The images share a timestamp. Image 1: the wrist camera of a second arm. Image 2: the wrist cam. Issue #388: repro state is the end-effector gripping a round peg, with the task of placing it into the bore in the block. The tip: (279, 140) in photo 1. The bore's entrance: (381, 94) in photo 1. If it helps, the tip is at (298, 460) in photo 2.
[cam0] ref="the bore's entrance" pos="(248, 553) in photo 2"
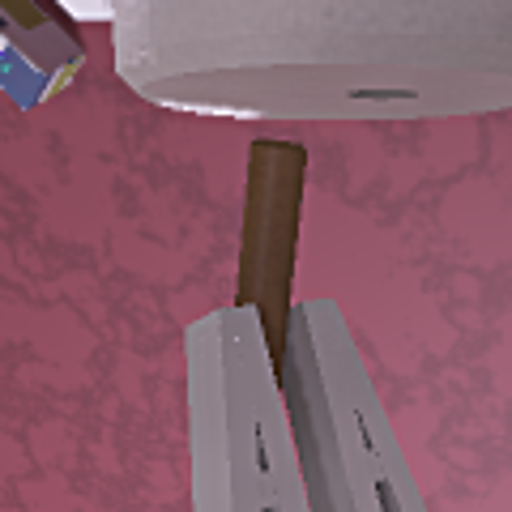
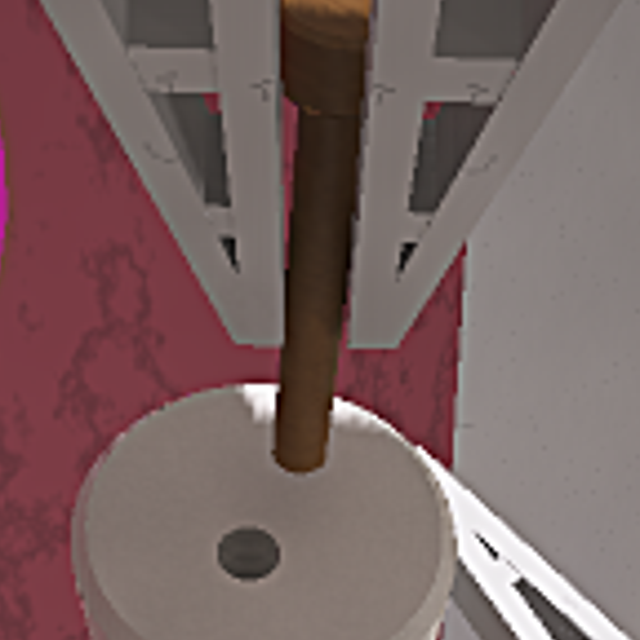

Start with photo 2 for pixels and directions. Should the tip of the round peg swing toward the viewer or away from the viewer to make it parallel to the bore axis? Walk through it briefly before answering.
If it were straight, the round peg would be seen about 41° from end-on
It's seen about 51° from end-on
Its rear end leans 51 - 41 = 10° away from the viewer, so its tip points toward the viewer
Answer: away

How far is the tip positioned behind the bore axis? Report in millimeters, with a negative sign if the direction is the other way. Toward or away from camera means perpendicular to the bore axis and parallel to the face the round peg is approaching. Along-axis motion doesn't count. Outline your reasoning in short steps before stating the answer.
Photo 2: tip at (298, 460), bore at (248, 553)
Photo 1: tip at (279, 140), bore at (381, 94)
Let g be the gap along the axis, d the offset away from photo 2's camera, and s the offset to the right in photo 2
s ≈ 4.5 mm
In photo 2 it looks 8.7 mm out along the axis: 0.6 g + 0.8 d - 0.03 s = 8.7
In photo 1 it looks 3.8 mm out along the axis: 0.99 g + 0.09 d - 0.09 s = 3.8
Solving: g = 3.5 mm, d = 8.4 mm
Answer: 8.4

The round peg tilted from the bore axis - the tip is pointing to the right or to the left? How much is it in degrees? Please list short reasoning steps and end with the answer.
Tip at (298, 460)
30 mm back along its center line: (333, 115)
If it were straight, that would be at (316, 157)
The difference has a component of 16.5 px to the right
At about 14.07 px/mm, that's 16.5 / 14.07 = 1.2 mm
Its rear end leans asin(1.2 / 30) = 2° that way, so its tip points to the left
Answer: left, 2 degrees

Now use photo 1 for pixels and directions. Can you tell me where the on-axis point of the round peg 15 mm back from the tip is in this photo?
(262, 308)

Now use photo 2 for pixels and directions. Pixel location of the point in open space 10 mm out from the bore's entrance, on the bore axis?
(248, 482)

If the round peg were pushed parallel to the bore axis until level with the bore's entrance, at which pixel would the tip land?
(297, 484)

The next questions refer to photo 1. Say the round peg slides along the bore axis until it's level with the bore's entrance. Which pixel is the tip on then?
(279, 100)

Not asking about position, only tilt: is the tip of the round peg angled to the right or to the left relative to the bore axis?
right

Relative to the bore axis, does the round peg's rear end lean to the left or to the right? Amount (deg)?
left, 8 degrees
